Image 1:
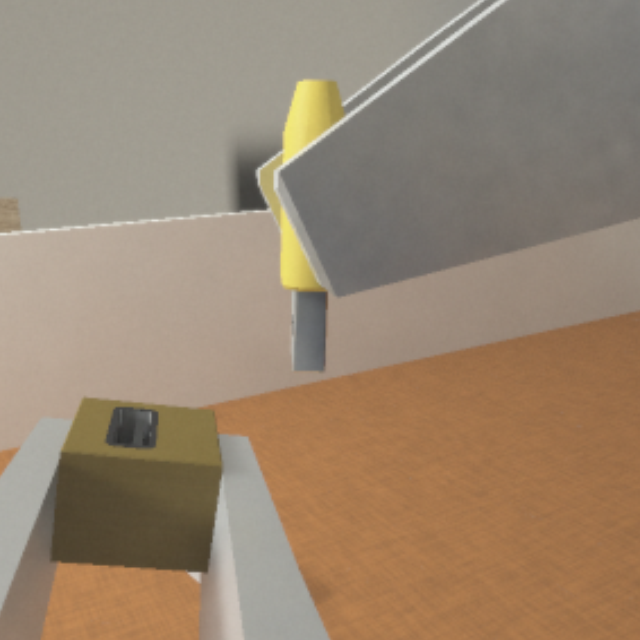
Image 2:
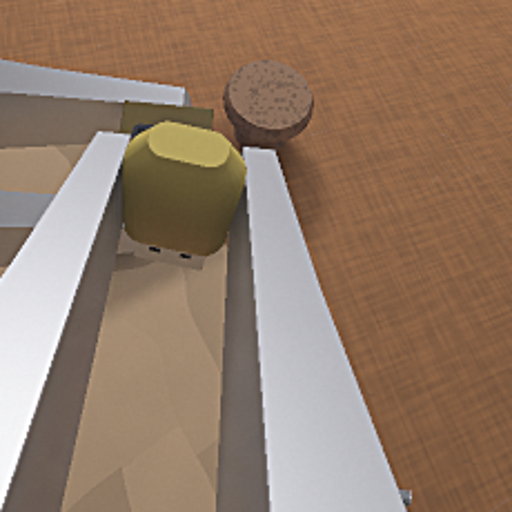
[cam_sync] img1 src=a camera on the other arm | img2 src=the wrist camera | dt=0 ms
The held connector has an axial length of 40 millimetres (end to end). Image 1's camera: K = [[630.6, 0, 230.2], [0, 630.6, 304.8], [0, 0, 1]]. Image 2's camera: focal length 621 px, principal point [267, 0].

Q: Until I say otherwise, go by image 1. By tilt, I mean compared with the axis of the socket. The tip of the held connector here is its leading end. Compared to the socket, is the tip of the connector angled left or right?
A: Right.

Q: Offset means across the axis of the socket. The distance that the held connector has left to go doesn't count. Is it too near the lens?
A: No

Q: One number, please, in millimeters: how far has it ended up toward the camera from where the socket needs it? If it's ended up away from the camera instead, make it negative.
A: -7 mm

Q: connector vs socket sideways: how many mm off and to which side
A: 24 mm, right
